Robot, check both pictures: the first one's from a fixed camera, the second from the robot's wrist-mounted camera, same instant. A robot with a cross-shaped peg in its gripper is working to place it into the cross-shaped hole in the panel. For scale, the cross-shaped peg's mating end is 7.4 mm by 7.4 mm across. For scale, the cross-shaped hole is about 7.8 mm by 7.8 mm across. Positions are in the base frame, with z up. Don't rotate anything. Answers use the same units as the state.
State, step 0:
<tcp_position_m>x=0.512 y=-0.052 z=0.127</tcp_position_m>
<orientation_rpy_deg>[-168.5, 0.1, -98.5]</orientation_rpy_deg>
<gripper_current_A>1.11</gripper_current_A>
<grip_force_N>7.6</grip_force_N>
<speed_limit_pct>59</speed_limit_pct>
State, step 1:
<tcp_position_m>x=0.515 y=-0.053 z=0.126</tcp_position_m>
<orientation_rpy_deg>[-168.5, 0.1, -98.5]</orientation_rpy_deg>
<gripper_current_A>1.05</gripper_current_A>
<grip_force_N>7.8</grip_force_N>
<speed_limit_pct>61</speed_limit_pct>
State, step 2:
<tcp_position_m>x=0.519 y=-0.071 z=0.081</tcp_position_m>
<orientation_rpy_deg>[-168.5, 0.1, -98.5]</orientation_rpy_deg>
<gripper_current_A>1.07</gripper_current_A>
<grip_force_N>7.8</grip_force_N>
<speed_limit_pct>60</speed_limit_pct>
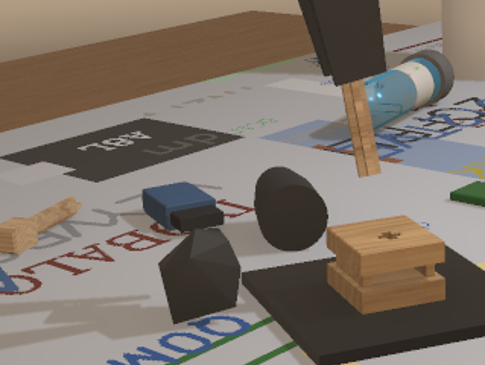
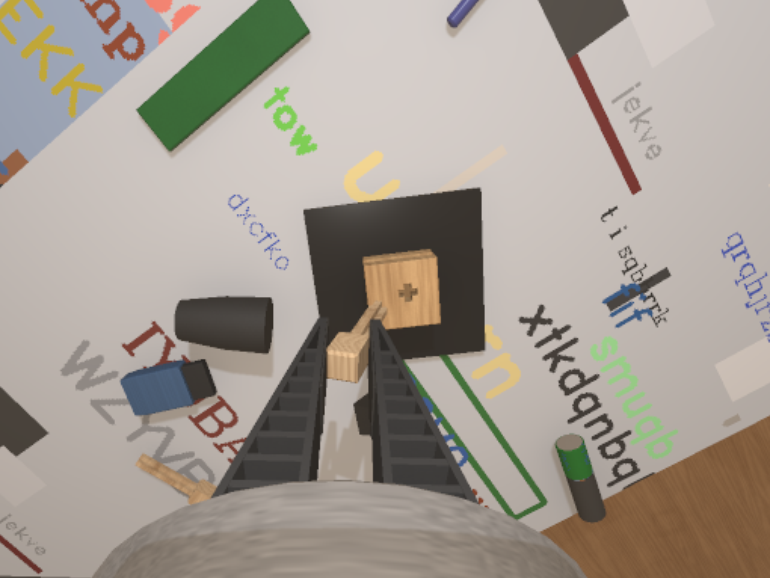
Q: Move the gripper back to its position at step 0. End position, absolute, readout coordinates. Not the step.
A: x=0.512 y=-0.052 z=0.127
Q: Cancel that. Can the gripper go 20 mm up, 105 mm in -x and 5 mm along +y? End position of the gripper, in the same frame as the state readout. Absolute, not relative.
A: x=0.414 y=-0.066 z=0.101
